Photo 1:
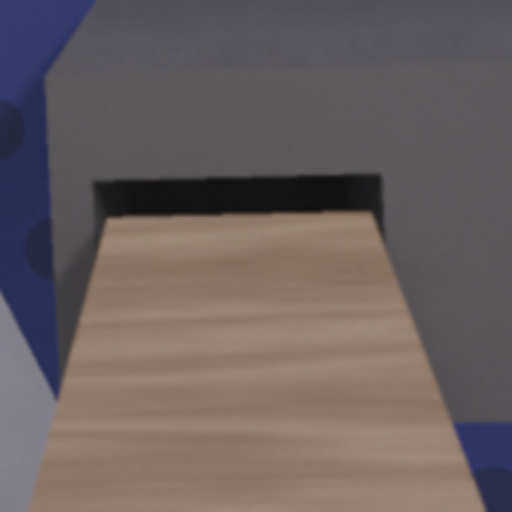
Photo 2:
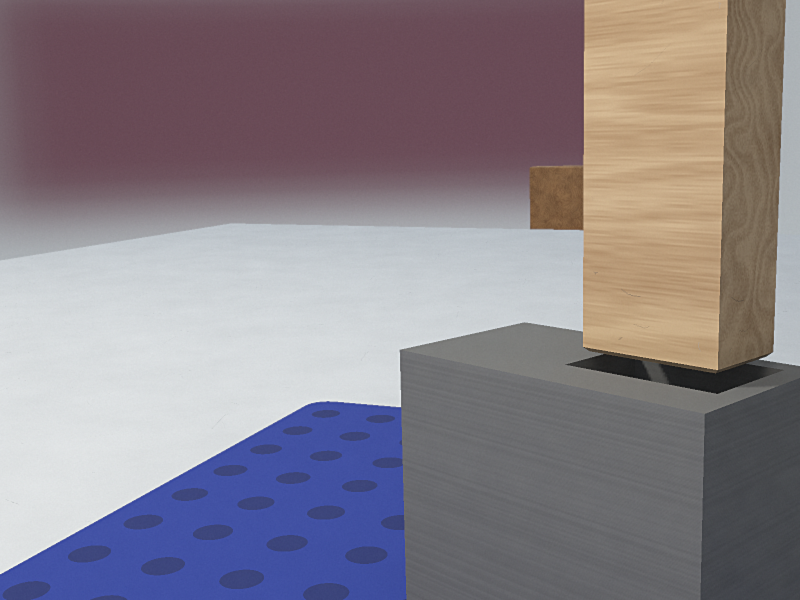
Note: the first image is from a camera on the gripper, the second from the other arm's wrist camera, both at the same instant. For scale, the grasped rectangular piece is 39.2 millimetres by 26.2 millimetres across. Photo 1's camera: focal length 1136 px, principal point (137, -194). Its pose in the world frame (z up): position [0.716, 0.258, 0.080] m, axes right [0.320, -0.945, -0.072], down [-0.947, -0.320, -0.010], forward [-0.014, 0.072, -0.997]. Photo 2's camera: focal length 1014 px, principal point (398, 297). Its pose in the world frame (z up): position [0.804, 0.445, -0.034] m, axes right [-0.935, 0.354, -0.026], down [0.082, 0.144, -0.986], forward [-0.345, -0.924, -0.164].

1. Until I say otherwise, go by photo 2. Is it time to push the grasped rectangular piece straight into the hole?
Yes. It's lined up and straight, so slide it straight in.
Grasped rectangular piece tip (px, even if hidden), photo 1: (242, 300)
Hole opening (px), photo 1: (240, 279)
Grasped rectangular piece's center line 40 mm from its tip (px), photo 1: (249, 448)
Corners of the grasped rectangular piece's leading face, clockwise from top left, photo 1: (116, 223), (362, 217), (370, 377), (124, 381)
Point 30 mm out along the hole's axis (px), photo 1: (245, 375)
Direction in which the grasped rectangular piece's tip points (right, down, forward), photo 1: [0.07, 0.01, 1.00]
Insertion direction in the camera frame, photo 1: [0.07, 0.01, 1.00]
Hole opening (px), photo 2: (672, 367)
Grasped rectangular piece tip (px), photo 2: (675, 353)
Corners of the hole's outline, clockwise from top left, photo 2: (564, 364), (635, 345), (784, 370), (717, 394)
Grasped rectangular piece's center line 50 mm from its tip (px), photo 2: (679, 157)
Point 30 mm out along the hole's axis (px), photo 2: (674, 250)
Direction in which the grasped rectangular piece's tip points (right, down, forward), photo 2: [0.02, 0.99, 0.16]
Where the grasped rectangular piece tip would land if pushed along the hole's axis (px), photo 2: (675, 365)
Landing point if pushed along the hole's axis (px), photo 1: (241, 291)

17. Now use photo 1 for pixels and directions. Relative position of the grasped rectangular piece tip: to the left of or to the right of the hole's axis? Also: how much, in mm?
0 mm

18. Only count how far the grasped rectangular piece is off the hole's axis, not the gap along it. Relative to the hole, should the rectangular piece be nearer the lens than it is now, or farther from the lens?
Nearer

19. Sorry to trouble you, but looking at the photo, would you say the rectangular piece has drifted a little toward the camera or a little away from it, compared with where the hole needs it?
away
